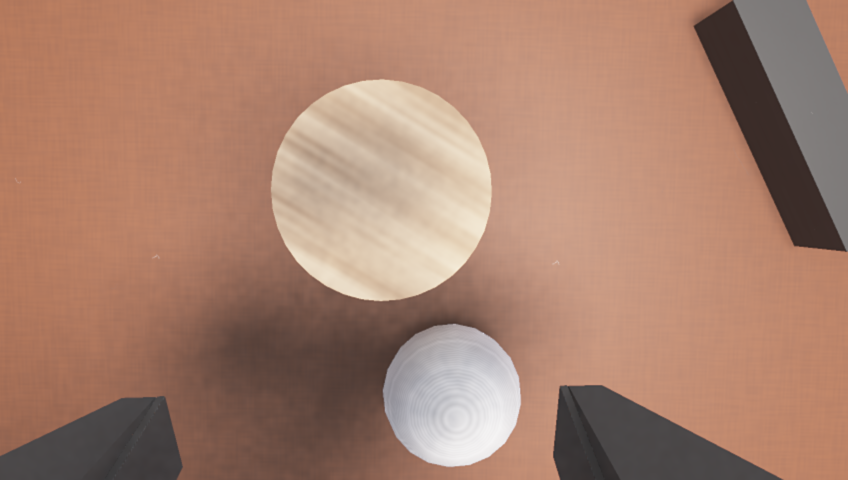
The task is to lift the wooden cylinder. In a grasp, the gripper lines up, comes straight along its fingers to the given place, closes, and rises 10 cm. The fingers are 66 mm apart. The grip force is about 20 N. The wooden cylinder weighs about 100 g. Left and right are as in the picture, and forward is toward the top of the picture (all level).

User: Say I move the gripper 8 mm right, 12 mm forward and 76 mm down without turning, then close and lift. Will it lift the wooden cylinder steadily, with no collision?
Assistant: No

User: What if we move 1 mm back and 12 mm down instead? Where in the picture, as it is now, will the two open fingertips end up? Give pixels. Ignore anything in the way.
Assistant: [201, 409] and [540, 400]

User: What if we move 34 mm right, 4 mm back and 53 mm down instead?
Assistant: [386, 366] and [630, 359]

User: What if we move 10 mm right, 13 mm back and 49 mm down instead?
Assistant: [295, 405] and [546, 398]

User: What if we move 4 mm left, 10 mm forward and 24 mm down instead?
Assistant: [205, 339] and [511, 331]
